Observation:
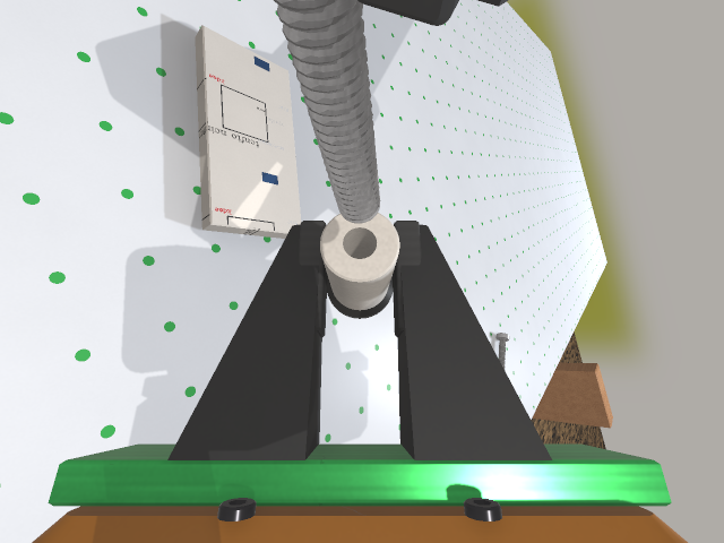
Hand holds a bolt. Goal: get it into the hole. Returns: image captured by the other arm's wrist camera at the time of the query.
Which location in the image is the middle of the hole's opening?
[359, 242]

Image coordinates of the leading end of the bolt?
[359, 206]

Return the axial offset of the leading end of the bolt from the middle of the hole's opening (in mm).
16 mm

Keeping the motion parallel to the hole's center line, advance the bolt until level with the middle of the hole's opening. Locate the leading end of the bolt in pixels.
[359, 249]

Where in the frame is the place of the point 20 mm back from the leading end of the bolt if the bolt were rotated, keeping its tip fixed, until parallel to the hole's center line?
[359, 85]

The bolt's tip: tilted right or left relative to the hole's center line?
Right

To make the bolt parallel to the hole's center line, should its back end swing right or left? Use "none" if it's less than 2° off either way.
Right

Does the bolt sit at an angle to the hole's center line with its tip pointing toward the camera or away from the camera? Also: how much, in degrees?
Toward, 3°

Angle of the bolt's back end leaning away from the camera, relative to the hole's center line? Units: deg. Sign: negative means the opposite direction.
3

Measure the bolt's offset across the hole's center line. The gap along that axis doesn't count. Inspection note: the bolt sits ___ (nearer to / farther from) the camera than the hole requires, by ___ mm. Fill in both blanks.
Nearer to, 1 mm

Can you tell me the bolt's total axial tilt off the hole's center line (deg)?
7°

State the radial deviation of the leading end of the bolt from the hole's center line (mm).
1 mm
